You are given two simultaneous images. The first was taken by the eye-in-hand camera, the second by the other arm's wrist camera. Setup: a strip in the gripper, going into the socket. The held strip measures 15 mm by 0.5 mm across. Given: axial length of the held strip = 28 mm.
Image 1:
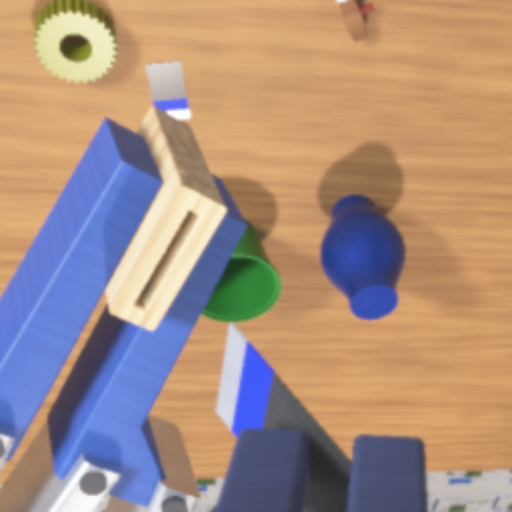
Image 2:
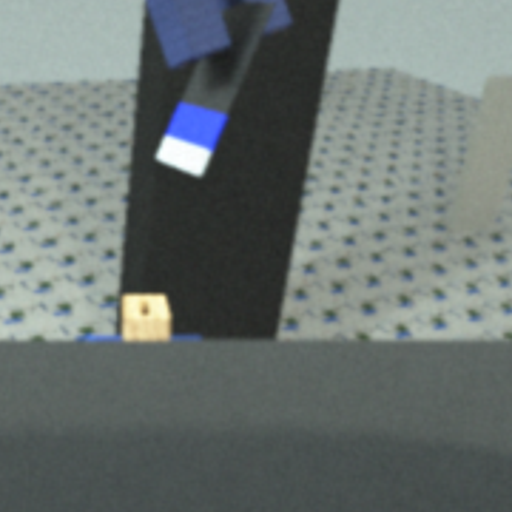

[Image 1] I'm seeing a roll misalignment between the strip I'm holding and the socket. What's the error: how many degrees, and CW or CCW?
26.8° CCW
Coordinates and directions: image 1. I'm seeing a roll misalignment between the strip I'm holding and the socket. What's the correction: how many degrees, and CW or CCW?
26.8° CW
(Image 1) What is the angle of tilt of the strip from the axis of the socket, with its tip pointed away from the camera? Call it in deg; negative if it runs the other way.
-16.1
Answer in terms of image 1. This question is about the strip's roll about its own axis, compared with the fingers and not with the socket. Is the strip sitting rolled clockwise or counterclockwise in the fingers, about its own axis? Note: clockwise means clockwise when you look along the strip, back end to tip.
Clockwise
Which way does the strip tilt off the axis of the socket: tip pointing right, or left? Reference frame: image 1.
Left
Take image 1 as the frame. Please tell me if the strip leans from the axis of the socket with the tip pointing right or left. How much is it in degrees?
Left, 16.9°
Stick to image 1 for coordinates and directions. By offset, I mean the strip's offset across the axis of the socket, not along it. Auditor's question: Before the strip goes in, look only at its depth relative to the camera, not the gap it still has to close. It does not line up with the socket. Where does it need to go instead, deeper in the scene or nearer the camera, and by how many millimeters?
Nearer the camera, 4.6 mm
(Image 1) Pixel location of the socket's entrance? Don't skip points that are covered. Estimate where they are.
(167, 261)
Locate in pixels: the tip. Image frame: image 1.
(224, 368)
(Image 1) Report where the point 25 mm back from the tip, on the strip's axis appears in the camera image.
(331, 498)
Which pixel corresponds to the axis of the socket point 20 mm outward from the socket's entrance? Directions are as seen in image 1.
(188, 331)
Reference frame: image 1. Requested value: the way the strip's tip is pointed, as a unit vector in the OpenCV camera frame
[-0.57, -0.67, 0.48]
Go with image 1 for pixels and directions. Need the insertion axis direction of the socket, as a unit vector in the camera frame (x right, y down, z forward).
[-0.28, -0.61, 0.74]
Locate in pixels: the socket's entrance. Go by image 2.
(145, 306)
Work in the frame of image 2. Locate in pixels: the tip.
(178, 166)
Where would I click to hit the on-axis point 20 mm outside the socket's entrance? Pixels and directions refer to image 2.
(145, 188)
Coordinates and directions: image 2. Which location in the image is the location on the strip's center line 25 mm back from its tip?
(240, 22)
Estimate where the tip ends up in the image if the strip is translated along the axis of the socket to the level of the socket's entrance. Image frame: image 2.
(176, 307)
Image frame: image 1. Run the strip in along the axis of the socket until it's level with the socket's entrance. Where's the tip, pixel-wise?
(195, 283)
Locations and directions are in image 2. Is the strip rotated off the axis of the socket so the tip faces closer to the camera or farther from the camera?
Closer
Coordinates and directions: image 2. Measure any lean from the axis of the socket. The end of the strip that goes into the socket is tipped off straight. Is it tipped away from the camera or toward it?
toward
